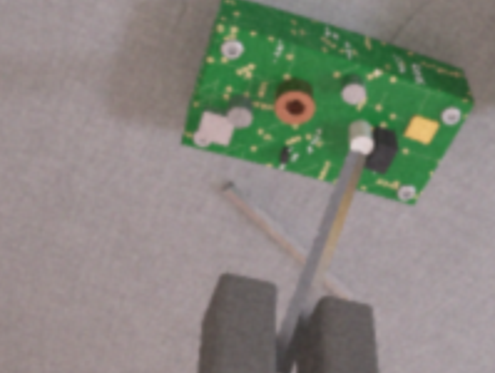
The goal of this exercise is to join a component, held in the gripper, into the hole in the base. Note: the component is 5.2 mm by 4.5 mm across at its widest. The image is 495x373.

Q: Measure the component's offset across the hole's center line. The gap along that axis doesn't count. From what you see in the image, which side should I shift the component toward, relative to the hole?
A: The left
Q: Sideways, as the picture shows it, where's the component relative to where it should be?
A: Too far right
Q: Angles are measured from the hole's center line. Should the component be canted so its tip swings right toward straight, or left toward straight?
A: Left
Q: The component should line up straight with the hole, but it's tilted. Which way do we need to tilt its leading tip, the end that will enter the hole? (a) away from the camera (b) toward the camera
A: b
